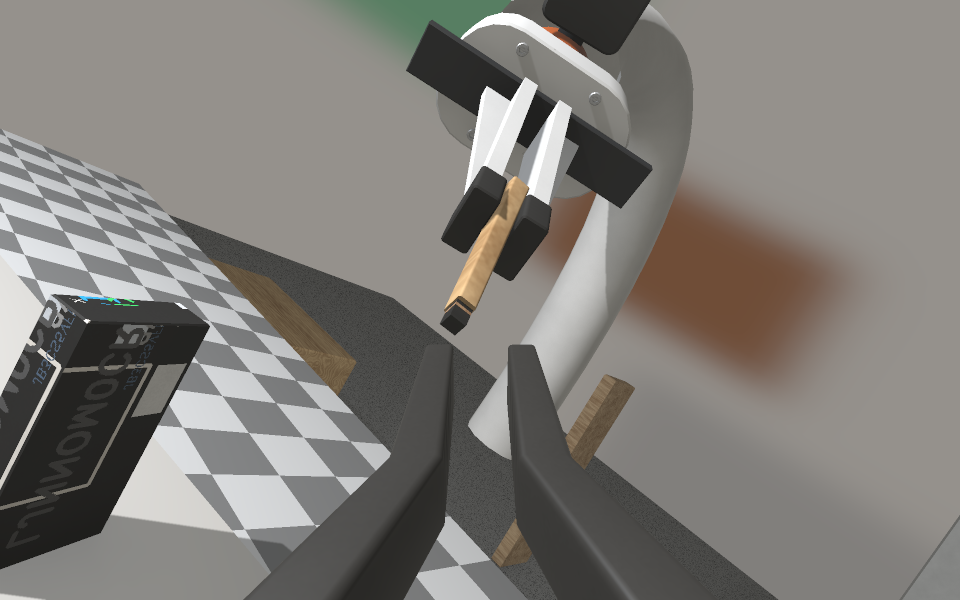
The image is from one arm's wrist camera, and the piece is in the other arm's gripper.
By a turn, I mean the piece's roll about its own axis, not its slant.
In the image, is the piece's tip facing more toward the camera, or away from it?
toward

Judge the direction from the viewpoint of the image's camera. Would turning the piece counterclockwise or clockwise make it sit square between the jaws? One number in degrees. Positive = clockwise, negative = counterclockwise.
-9
